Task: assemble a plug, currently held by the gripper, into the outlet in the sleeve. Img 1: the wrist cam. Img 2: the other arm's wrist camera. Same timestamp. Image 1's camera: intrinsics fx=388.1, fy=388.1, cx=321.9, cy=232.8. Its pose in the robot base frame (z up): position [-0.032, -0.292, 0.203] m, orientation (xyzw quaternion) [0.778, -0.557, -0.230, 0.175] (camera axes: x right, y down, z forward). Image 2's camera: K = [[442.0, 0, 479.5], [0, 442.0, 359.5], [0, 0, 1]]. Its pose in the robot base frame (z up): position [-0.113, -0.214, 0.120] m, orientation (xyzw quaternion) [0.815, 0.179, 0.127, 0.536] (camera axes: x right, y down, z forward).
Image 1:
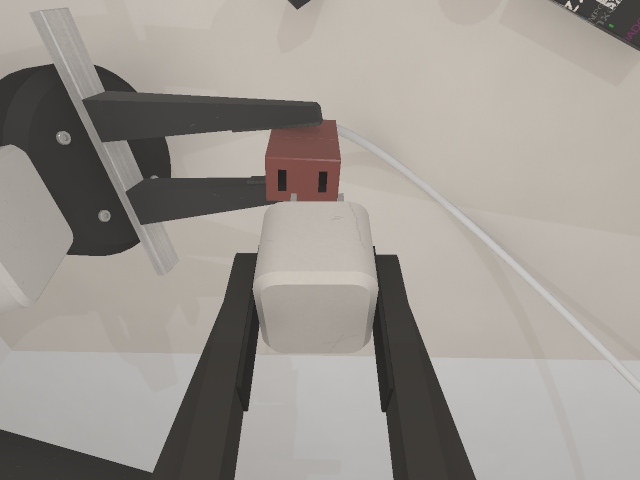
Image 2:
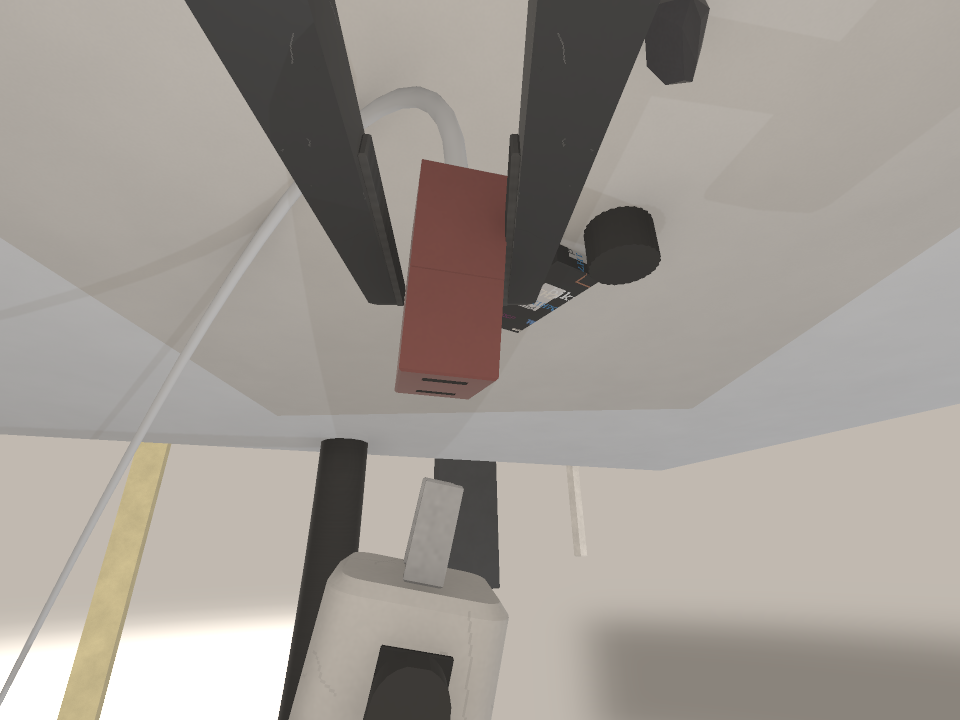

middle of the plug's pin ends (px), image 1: (317, 201)
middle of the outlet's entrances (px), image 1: (302, 181)
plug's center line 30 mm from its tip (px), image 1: (316, 287)
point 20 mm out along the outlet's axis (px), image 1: (300, 215)
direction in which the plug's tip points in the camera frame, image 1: [0.00, -0.69, 0.72]
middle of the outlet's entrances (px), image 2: (439, 387)
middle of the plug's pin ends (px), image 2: (442, 481)
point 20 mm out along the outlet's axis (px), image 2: (429, 507)
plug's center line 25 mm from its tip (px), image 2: (407, 636)
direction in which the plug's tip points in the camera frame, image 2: [0.21, -0.94, 0.26]
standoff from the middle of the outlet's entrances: 16 mm
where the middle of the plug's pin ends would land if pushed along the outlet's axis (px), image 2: (449, 392)
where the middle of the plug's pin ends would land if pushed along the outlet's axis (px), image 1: (317, 175)

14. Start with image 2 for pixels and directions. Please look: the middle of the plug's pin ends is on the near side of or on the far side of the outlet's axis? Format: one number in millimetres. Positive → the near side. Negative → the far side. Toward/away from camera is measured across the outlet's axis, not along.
-5

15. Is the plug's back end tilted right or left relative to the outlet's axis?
left

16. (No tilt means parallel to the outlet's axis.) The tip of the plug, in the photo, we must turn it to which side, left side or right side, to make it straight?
left

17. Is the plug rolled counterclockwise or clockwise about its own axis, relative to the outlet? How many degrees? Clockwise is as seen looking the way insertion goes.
counterclockwise, 3 deg

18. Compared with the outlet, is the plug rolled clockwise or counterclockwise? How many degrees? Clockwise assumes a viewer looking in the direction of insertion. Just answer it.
counterclockwise, 3 deg

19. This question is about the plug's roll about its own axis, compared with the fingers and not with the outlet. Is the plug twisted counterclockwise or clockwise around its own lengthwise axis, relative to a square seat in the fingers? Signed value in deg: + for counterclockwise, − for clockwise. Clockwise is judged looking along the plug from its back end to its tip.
1
